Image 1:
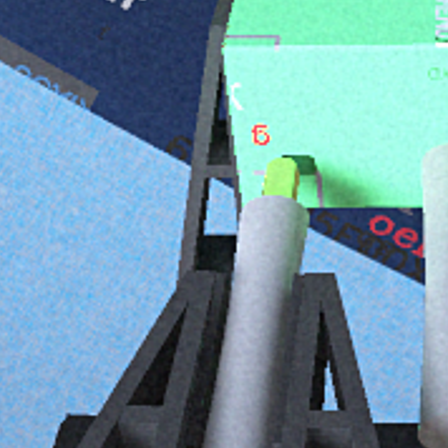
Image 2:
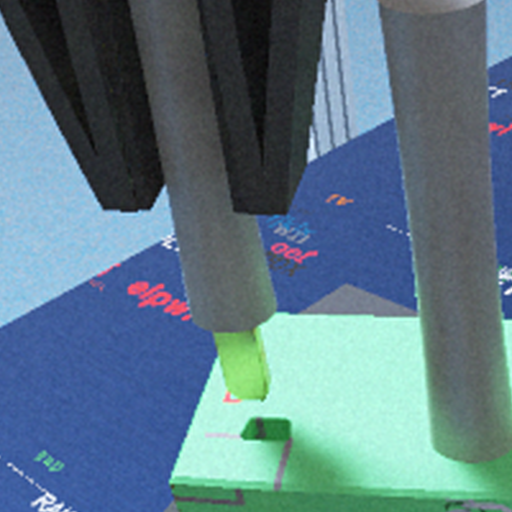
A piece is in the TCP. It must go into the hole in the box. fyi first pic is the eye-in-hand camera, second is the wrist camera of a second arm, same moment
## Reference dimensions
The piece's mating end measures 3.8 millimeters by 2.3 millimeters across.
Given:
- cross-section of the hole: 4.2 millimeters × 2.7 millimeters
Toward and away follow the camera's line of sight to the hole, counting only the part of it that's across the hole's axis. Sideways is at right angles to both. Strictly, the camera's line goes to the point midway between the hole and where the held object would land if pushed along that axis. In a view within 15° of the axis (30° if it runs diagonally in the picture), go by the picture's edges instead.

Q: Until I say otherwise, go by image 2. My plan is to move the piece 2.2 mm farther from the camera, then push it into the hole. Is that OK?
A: Not yet. That move goes the wrong way. Shift the piece 2.2 mm closer to the camera. Then slide it straight in.
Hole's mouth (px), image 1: (297, 165)
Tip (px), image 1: (283, 163)
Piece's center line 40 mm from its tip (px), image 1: (241, 445)
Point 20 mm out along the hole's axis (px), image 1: (281, 288)
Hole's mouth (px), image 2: (267, 428)
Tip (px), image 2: (253, 395)
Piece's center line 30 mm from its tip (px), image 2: (186, 75)
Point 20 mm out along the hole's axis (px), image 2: (223, 231)
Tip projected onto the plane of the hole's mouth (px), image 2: (257, 412)
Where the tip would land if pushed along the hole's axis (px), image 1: (285, 152)

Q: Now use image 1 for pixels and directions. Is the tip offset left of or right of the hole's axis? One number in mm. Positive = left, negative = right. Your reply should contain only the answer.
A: +1.6

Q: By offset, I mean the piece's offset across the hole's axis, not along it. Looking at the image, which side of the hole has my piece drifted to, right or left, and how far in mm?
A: Left, 1.6 mm
